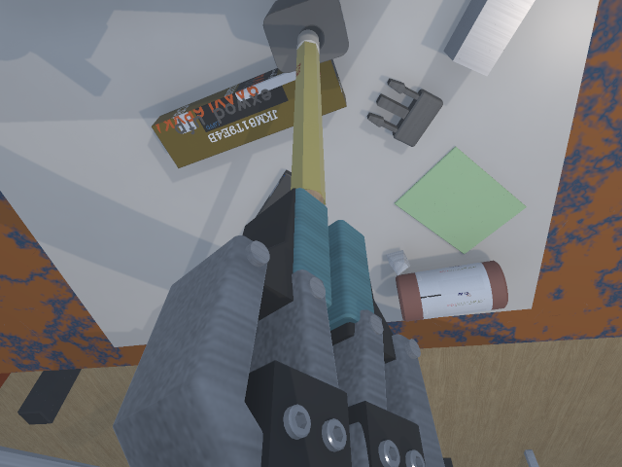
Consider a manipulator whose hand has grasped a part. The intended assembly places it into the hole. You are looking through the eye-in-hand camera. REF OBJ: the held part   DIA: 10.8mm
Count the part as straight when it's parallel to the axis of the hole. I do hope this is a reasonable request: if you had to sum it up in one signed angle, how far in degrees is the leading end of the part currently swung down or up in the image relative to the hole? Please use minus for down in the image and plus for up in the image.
+9°
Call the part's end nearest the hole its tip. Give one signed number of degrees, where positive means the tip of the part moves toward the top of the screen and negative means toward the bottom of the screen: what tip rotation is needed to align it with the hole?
-9
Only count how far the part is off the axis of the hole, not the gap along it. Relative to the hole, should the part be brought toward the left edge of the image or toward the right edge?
It should be brought toward the right edge.
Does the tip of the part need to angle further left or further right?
Further right
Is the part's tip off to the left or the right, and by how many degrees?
The left, 2°
